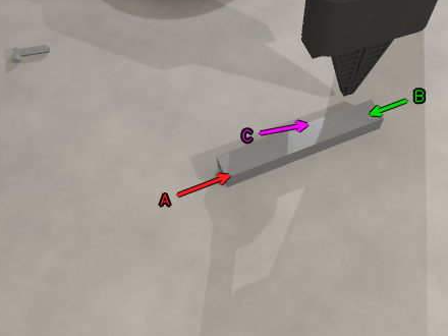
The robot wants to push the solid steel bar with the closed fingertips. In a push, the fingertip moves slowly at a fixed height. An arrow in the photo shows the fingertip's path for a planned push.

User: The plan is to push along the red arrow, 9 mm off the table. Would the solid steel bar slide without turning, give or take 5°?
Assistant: Yes.
